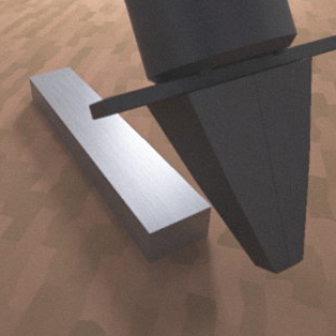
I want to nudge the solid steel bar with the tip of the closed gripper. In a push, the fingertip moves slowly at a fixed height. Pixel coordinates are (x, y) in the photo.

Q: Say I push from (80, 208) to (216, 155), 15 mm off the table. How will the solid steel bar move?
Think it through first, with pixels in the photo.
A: In the photo, it goes mostly right.
The center of mass is at (98, 139). Projected to the push's height, it's at (98, 133).
The push's line passes below the center of mass.
Pushing right, below the center of mass, turns it counterclockwise.
Answer: It slides, and turns counterclockwise by about 40° (seen from above).
